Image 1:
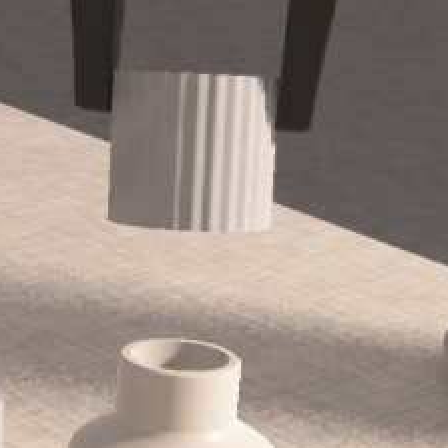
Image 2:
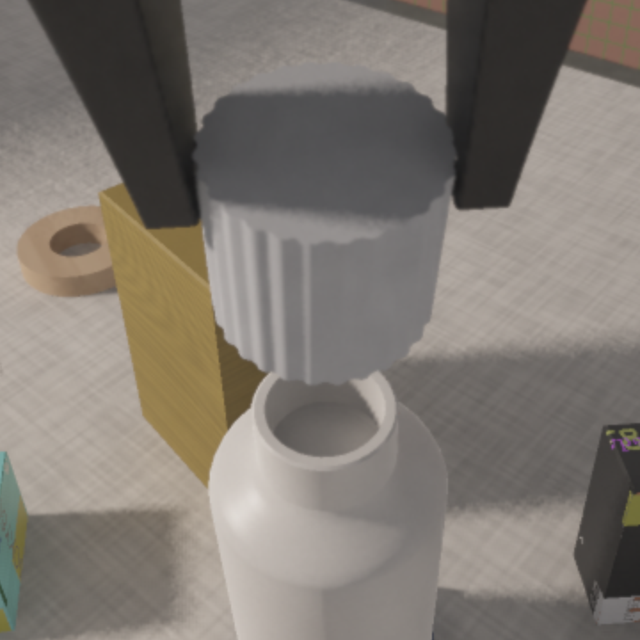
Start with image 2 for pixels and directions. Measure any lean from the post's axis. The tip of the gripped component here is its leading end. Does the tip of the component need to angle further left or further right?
Further right

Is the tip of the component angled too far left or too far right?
Too far left

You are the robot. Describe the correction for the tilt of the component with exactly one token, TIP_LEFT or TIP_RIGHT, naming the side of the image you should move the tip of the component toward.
TIP_RIGHT

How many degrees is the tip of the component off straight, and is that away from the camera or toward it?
6.9°, away from the camera

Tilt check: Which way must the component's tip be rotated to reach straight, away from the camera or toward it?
The tip must be rotated 6.9° toward the camera.

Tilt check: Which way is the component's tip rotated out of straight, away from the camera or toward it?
The tip is rotated 6.9° away from the camera.
